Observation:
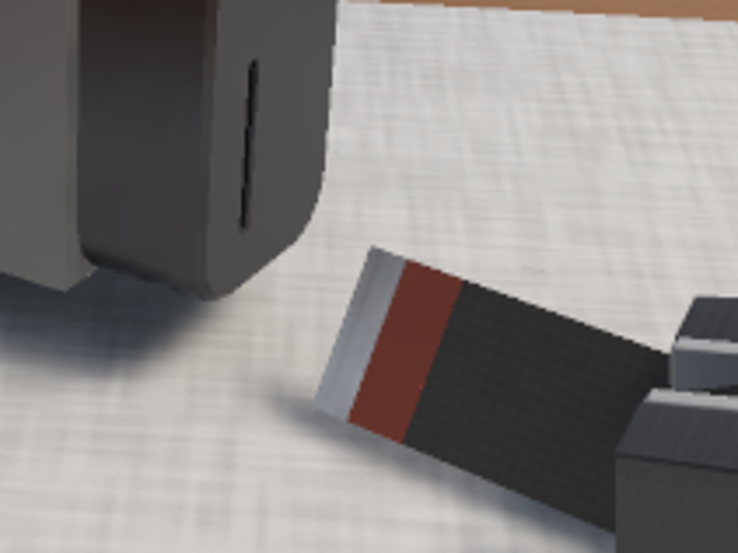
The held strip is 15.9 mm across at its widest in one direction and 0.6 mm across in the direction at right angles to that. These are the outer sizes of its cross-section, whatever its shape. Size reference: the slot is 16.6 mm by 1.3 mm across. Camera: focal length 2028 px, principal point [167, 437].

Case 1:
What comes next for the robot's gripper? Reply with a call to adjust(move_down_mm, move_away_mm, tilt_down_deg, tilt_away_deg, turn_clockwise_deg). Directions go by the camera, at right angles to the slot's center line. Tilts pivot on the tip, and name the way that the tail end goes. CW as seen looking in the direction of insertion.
adjust(-13.4, -5.7, -4, 8, -30)
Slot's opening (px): [249, 148]
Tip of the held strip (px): [342, 326]
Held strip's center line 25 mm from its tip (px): [579, 419]
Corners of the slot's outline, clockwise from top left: [250, 65], [257, 60], [247, 226], [241, 231]
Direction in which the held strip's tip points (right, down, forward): [-0.78, -0.35, 0.53]
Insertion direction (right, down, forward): [-0.86, -0.30, 0.42]
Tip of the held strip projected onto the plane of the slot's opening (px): [233, 293]
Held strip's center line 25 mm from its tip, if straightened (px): [597, 404]
